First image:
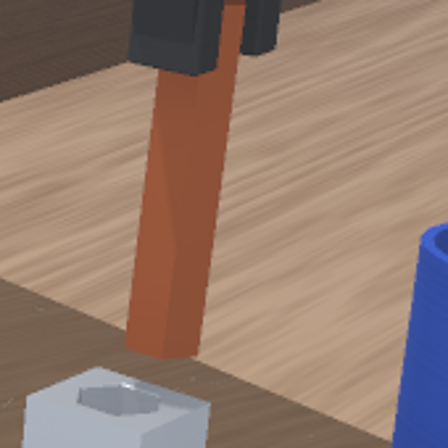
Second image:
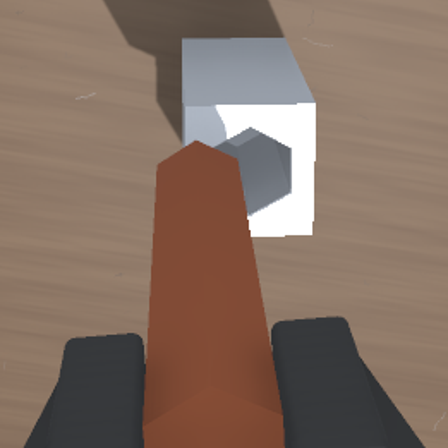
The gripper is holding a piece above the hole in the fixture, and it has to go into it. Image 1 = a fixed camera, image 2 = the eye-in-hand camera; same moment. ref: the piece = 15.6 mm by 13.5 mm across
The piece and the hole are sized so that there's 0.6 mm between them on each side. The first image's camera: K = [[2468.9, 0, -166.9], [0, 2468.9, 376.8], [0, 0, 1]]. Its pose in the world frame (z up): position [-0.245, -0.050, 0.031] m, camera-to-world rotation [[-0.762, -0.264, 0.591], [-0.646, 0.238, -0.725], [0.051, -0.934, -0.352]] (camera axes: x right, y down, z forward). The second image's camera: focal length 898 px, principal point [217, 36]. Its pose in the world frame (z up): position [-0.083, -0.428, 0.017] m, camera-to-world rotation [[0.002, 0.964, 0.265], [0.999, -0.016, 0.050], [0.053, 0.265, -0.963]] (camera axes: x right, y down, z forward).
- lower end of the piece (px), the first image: [161, 345]
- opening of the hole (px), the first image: [118, 399]
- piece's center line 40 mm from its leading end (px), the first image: [188, 137]
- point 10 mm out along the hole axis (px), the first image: [123, 348]
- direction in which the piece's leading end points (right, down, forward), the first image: [-0.07, 0.93, 0.36]
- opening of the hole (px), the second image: [250, 172]
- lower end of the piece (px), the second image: [198, 183]
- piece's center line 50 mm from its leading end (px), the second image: [209, 359]
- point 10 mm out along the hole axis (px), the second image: [255, 196]
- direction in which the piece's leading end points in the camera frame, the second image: [-0.04, -0.24, 0.97]
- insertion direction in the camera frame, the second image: [-0.05, -0.26, 0.96]
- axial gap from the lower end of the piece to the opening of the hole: 9.0 mm
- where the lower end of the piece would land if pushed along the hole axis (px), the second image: [197, 162]
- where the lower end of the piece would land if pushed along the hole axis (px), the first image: [156, 390]
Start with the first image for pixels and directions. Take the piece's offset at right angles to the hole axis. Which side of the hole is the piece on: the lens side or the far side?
the far side
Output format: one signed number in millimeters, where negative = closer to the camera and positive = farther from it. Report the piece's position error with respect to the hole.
6.9
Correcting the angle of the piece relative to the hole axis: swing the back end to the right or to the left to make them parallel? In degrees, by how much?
left, 1 deg
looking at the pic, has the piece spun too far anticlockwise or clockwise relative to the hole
anticlockwise
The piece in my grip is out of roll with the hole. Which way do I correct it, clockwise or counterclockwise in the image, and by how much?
Clockwise, by 3°.
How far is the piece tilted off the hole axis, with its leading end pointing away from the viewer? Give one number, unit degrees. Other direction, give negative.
0
